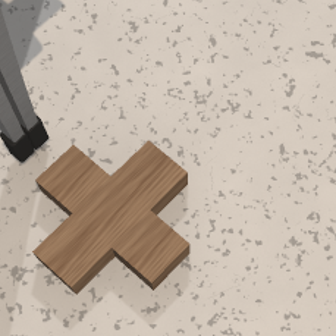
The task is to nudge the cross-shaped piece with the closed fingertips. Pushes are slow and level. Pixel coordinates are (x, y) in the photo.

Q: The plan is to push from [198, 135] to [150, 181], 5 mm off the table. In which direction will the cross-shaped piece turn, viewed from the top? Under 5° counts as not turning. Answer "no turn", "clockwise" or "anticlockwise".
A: no turn
